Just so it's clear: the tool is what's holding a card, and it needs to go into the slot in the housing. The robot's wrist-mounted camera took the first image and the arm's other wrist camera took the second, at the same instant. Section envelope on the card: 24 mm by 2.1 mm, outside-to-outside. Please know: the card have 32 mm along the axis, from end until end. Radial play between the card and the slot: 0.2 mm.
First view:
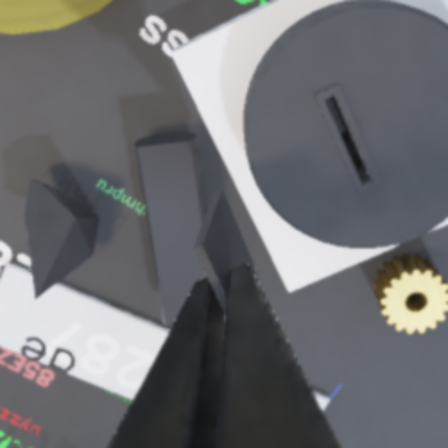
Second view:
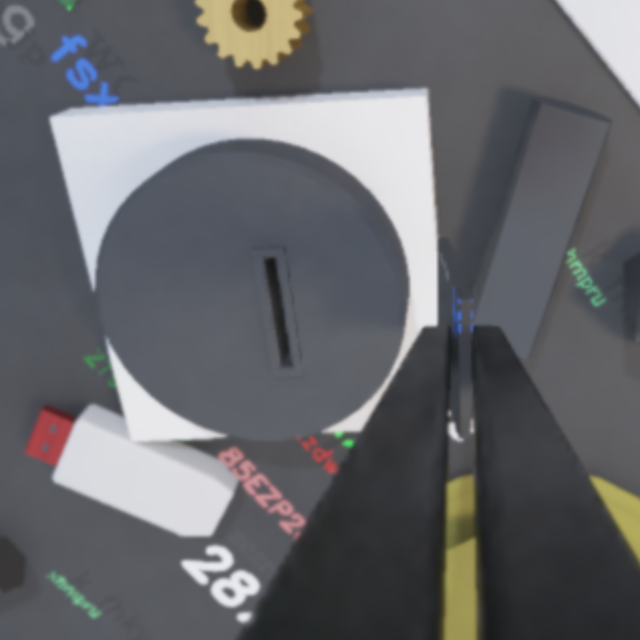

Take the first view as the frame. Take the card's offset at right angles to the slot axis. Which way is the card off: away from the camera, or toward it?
away
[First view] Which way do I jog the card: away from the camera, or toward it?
toward
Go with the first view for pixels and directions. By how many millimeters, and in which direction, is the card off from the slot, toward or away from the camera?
11.5 mm away from the camera
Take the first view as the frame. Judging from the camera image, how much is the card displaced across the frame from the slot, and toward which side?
33.0 mm toward the left
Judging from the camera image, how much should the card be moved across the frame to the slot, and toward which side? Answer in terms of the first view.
33.0 mm toward the right
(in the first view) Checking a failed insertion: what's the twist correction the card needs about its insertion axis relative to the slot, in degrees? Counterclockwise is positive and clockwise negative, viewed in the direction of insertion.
3.6°
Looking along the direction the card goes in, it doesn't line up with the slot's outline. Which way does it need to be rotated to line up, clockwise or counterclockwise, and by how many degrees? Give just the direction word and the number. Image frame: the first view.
counterclockwise 3.6
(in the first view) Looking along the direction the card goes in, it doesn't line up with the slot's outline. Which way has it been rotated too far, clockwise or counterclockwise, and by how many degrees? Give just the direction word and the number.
clockwise 3.6
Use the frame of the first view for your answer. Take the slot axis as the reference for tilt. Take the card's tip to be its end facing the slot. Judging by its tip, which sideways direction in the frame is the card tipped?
Right
